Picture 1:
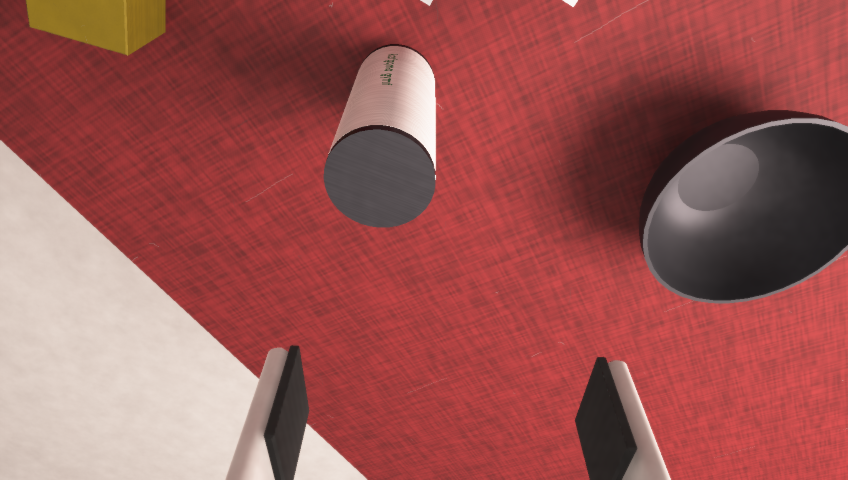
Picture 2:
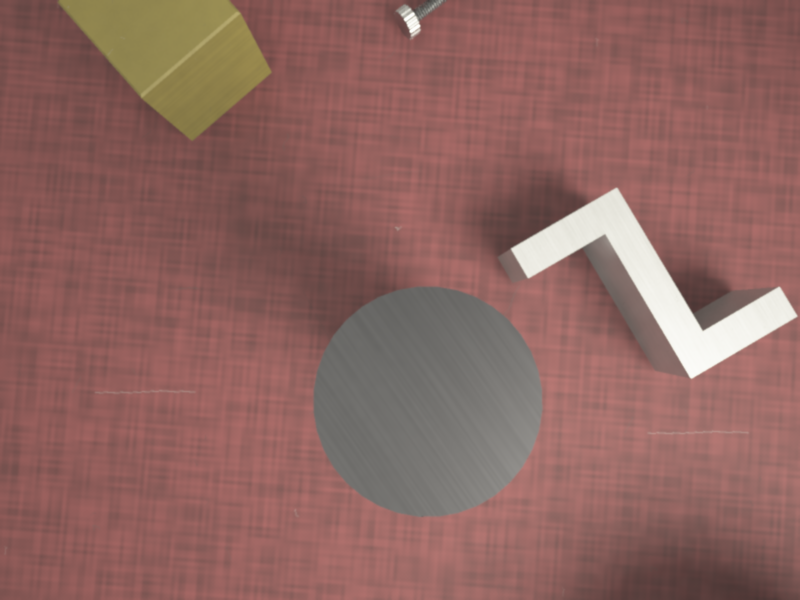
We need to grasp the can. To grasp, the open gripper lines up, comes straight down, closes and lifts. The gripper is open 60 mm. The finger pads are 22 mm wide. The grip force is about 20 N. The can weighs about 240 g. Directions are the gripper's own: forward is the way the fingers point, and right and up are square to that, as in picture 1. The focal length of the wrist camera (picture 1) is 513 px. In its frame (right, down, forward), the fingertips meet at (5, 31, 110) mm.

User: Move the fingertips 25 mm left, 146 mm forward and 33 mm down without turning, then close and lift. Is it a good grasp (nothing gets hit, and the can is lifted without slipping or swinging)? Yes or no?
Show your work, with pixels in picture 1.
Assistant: Open fingertips: (320, 175) and (445, 180)
Their height above the table: 129 mm
Way in: clear.
The fingers overlap it by 5 mm from their tips.
Width at the pads: 52 mm
Once gripped, the pads press on it head-on.
Weight: about 240 g
Center of mass: (389, 123), 1 mm horizontally from the middle of where it's gripped
The pads can hold that.
Answer: Yes

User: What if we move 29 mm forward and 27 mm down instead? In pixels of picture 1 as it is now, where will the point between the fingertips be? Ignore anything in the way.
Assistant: (437, 362)

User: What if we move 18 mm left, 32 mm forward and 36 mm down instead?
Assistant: (378, 371)

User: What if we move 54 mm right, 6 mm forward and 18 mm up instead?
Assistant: (713, 315)

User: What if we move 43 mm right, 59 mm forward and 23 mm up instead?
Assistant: (598, 165)

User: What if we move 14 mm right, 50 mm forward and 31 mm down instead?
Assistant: (478, 321)

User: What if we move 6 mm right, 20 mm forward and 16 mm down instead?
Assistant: (464, 361)

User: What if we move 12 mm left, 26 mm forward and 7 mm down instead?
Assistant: (396, 316)
